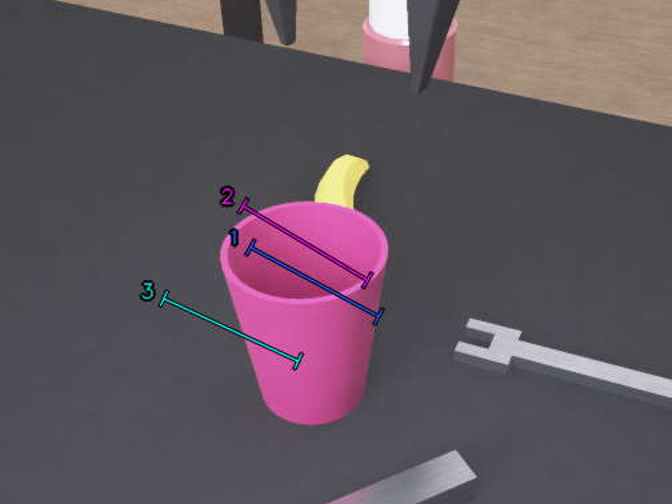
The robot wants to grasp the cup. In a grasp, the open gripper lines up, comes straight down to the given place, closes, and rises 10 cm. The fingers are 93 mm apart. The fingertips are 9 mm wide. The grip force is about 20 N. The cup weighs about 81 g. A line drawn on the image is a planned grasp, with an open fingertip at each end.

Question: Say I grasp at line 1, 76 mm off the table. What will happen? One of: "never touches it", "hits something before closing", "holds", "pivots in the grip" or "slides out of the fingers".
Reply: holds
